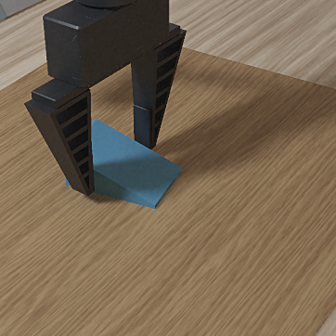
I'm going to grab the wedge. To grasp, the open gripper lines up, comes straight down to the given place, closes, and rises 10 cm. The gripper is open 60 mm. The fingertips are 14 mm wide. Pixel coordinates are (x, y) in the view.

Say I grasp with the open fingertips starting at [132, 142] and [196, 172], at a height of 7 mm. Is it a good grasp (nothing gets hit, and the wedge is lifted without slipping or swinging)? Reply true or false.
false
